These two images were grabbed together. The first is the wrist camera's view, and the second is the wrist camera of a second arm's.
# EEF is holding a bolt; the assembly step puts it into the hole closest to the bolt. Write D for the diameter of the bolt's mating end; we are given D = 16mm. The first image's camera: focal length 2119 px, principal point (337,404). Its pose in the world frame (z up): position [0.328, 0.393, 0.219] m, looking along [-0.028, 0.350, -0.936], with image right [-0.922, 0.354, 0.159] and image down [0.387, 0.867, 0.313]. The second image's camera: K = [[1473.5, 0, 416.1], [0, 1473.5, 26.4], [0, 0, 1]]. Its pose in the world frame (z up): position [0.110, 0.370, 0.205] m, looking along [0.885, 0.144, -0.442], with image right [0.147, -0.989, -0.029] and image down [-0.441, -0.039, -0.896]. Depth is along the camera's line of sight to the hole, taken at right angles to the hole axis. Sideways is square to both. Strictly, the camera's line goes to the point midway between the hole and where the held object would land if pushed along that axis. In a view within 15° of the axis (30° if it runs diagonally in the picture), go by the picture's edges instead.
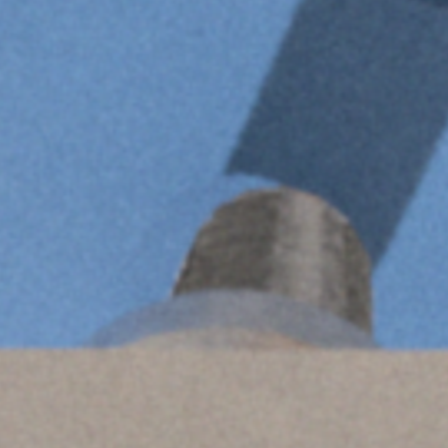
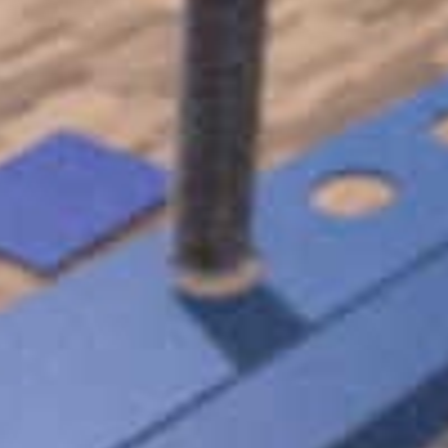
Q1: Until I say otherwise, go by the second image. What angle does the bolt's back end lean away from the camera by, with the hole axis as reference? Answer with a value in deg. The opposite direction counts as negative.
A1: 6
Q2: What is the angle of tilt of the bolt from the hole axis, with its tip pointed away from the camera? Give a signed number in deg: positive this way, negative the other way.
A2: -6
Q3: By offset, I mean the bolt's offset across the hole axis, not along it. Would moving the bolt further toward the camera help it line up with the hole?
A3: No
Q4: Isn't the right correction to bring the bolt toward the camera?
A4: No
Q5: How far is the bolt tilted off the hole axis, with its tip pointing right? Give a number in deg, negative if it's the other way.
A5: -9
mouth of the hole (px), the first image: (234,274)
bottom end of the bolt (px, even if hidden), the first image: (277,278)
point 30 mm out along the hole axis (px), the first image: (282,381)
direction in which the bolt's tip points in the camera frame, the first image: [0.01, -0.26, 0.96]
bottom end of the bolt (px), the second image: (208,259)
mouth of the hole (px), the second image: (218,266)
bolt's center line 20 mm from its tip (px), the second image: (214,159)
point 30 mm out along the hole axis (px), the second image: (203,126)
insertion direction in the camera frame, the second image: [0.03, 0.90, 0.44]
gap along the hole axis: 4 mm
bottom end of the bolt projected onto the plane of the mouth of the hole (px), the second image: (210,276)
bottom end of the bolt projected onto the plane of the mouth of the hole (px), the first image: (271,267)
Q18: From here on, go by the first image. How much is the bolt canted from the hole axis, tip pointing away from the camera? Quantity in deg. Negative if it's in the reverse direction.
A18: 7
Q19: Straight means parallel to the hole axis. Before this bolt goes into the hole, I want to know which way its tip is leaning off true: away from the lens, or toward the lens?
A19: Away from the lens
